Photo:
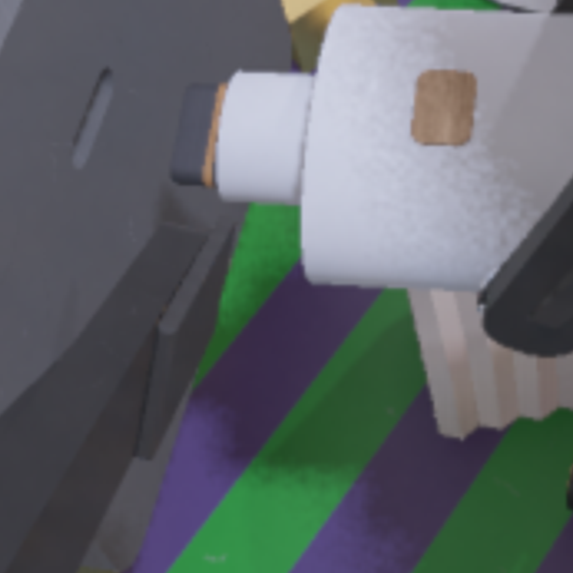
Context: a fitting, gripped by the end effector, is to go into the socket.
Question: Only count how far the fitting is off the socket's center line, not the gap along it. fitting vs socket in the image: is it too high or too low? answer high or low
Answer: low

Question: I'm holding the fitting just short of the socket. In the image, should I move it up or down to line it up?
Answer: up

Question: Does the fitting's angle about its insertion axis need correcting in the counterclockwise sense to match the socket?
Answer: No.

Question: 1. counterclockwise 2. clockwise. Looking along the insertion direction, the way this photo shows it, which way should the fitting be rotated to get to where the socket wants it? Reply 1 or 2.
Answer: 2

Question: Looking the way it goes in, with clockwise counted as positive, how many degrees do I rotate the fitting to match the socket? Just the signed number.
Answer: +10

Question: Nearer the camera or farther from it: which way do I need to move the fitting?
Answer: Farther from it.

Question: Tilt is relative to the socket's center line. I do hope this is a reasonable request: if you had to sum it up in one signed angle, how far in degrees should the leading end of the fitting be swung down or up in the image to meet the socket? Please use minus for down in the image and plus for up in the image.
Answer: +3°

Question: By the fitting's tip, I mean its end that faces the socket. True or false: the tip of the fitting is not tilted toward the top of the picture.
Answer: True

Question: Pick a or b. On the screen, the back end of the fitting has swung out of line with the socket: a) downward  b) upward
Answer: b

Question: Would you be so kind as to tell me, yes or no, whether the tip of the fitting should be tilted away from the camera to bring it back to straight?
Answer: Yes

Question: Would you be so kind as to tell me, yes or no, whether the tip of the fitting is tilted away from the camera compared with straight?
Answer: No

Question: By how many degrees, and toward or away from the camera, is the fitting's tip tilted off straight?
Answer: 2 degrees, toward the camera.
